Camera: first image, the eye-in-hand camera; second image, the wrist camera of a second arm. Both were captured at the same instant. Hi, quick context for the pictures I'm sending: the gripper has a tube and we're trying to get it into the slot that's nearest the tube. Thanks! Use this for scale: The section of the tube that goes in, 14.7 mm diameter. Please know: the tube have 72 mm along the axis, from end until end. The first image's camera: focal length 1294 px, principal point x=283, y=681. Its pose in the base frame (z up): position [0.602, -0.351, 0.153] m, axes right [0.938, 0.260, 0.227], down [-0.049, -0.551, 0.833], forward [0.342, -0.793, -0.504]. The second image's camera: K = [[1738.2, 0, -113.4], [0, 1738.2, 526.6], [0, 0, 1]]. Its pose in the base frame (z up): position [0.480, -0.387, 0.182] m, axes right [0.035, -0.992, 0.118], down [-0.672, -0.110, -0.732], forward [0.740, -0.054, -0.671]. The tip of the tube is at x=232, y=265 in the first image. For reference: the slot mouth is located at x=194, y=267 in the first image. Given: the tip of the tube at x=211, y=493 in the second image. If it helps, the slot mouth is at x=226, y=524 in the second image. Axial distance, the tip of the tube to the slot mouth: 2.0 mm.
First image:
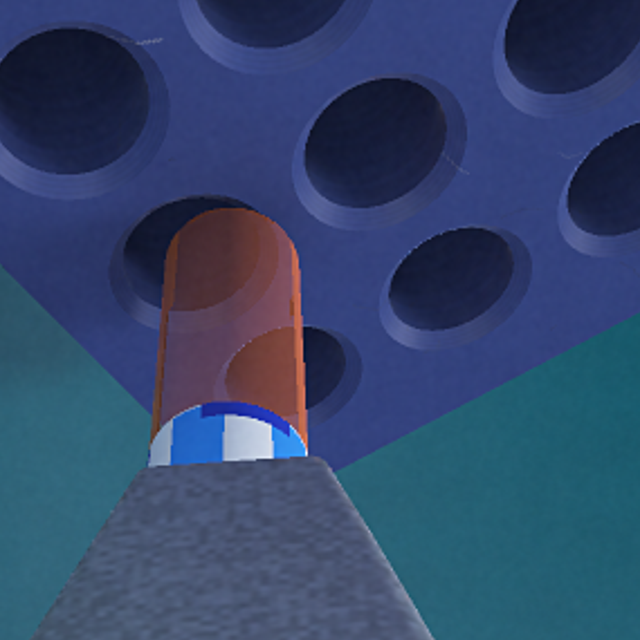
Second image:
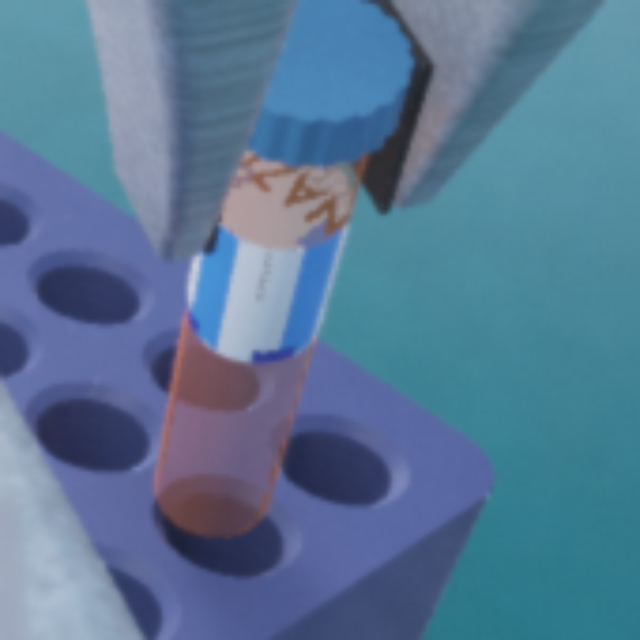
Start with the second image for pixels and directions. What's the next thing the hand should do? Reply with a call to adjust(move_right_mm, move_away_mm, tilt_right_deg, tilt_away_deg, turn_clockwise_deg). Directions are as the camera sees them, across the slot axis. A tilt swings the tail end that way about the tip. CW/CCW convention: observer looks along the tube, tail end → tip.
adjust(3.1, -2.6, 3, 16, 0)
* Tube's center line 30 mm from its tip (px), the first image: x=229, y=431
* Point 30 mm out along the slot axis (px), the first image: x=252, y=468
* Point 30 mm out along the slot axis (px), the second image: x=291, y=333
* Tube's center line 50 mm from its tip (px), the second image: x=274, y=219
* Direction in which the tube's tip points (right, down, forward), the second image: [0.03, 0.55, 0.84]
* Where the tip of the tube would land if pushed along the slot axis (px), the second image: x=207, y=504
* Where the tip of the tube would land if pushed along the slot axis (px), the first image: x=228, y=253
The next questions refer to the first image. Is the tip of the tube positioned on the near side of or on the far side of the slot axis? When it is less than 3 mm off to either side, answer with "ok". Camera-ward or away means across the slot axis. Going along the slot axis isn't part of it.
ok
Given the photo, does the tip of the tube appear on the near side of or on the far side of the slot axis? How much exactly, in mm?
Near side, 0.4 mm
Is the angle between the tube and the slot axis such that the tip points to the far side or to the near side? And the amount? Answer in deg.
Far side, 13.4°
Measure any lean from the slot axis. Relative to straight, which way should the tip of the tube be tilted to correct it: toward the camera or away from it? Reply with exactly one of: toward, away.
toward
